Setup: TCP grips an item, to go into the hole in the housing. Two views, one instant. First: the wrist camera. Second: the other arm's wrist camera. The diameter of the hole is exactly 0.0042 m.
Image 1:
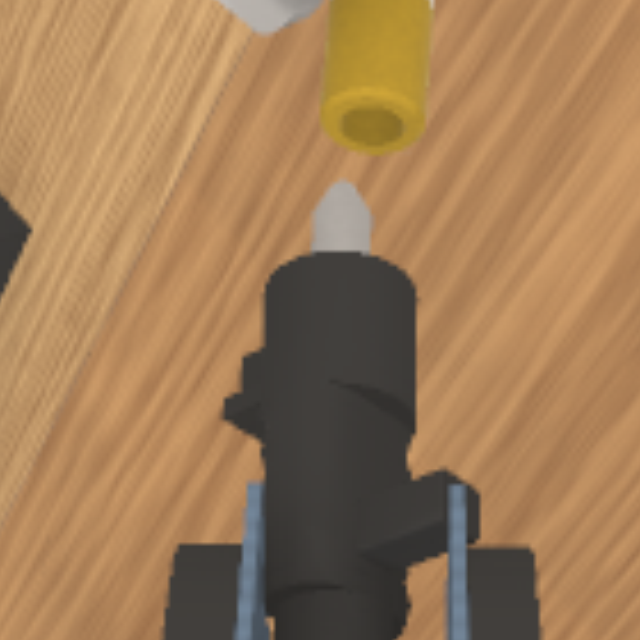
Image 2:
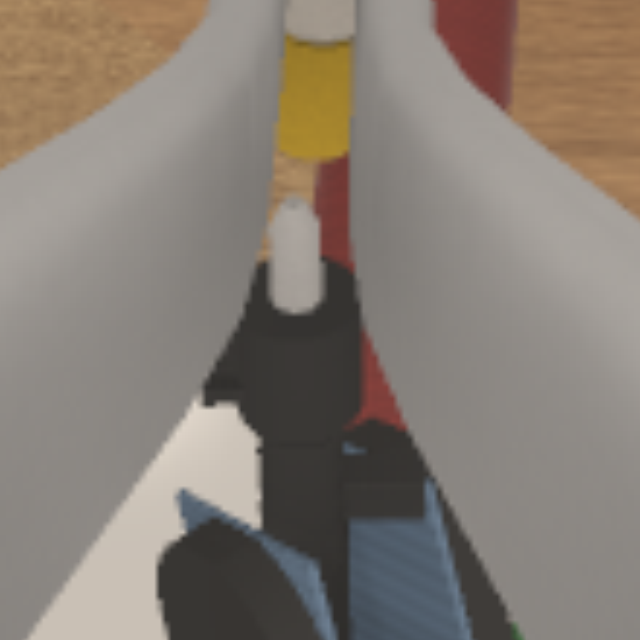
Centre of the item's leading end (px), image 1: (342, 188)
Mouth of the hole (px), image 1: (371, 126)
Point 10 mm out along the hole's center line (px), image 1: (361, 259)
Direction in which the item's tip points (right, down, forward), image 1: [0.00, -0.91, 0.42]
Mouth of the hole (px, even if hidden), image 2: (313, 135)
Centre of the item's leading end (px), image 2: (293, 201)
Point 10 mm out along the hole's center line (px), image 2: (306, 252)
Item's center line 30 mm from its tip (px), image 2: (304, 527)
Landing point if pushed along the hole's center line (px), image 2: (297, 142)
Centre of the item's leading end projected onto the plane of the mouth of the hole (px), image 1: (348, 124)

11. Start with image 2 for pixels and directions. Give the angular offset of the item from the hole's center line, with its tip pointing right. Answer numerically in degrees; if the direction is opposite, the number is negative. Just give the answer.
-4

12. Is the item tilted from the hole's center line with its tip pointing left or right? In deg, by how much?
Left, 4°

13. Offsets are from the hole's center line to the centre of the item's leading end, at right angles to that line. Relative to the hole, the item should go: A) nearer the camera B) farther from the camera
B

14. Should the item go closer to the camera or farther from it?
Farther

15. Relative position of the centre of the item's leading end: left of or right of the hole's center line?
Left

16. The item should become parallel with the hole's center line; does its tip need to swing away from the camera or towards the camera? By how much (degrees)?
0°

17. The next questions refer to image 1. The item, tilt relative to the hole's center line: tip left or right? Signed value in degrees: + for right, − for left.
-3

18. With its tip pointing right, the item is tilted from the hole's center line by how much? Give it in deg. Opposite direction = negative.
-3
